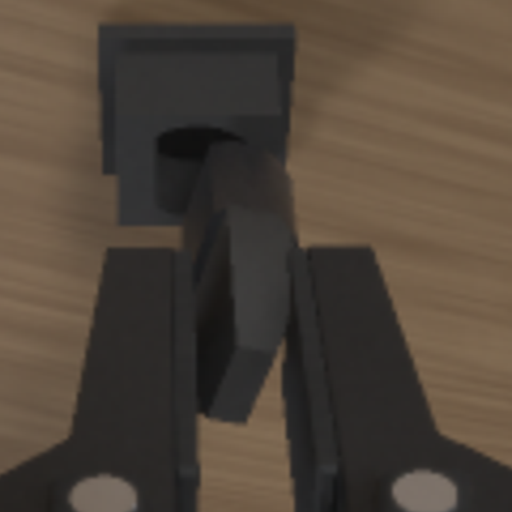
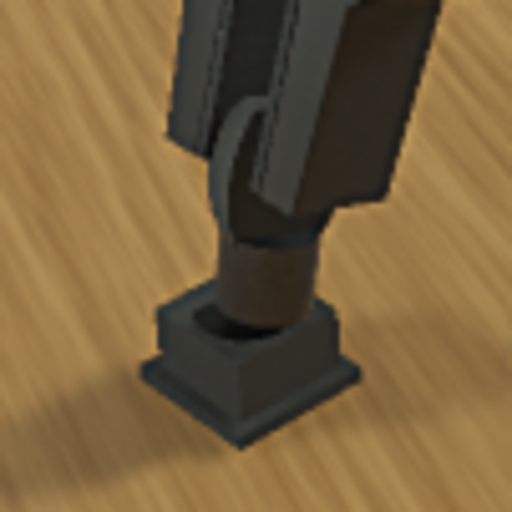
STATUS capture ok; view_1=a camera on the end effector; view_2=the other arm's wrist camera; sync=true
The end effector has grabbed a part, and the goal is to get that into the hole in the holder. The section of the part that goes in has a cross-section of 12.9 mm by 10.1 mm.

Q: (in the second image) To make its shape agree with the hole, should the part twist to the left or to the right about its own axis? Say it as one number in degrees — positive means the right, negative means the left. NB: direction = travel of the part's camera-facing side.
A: 15
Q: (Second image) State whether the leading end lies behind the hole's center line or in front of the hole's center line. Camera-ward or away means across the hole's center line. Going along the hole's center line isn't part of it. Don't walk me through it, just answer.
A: In front
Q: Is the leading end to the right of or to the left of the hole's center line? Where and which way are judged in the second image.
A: Right
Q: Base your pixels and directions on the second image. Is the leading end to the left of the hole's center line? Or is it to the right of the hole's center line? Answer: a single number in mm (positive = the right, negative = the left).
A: 2.3
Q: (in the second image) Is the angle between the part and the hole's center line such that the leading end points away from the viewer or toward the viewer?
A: Toward
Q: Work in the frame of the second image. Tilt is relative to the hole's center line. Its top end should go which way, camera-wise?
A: Toward the camera.
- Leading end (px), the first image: [229, 189]
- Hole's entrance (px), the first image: [196, 173]
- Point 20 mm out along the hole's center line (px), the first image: [199, 326]
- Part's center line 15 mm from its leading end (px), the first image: [235, 285]
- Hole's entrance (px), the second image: [246, 308]
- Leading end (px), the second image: [263, 303]
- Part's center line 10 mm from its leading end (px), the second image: [270, 234]
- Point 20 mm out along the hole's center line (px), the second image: [237, 179]
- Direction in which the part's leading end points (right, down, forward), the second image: [-0.14, 0.87, 0.48]
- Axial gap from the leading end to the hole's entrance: 2.5 mm
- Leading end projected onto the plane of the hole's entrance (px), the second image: [264, 319]
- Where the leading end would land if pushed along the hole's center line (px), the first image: [229, 171]
